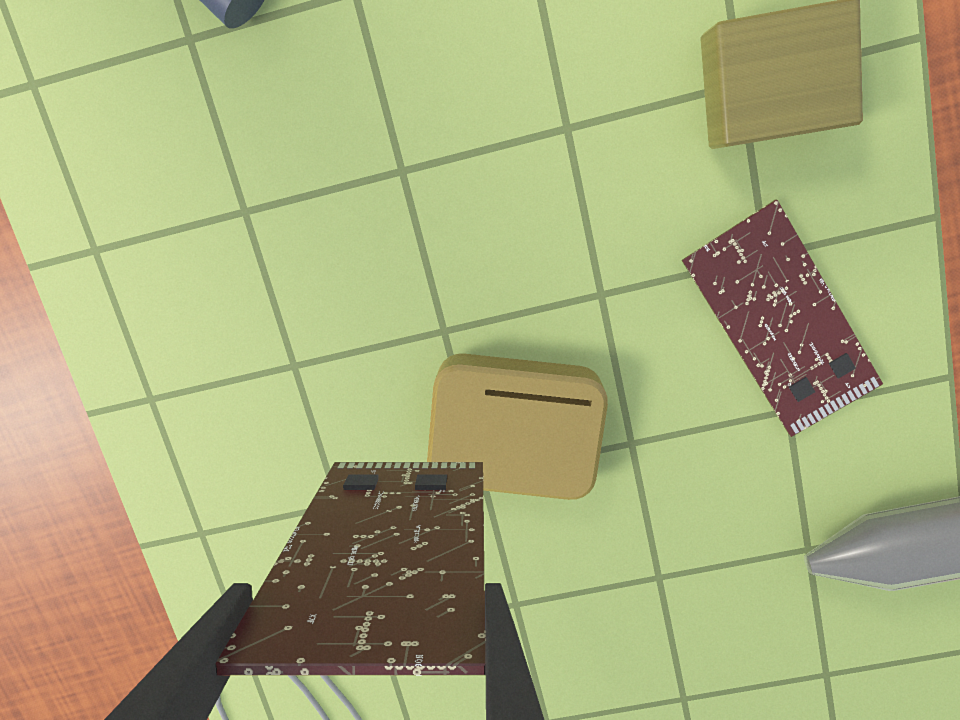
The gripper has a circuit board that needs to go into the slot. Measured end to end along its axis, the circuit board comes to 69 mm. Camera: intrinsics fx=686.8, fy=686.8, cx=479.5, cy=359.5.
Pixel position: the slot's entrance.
[538, 397]
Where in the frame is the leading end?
[408, 465]
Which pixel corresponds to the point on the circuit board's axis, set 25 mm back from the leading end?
[395, 513]
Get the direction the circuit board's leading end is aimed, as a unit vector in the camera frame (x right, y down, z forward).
[0.00, -0.21, 0.98]
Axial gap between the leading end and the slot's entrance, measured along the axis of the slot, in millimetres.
62.4 mm
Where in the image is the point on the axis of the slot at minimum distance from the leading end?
[549, 484]
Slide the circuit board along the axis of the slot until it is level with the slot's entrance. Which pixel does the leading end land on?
[438, 384]
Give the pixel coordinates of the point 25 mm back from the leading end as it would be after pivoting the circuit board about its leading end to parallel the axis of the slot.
[389, 519]
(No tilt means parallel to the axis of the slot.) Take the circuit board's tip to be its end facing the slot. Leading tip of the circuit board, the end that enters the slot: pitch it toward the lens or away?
Toward the lens
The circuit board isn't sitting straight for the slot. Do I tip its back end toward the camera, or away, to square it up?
Away
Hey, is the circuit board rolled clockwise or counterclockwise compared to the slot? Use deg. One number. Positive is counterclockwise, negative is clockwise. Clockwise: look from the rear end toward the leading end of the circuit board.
6
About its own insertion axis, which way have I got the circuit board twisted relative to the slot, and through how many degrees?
Counterclockwise, through 6 degrees.
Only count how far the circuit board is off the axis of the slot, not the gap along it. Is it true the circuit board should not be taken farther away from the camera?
No
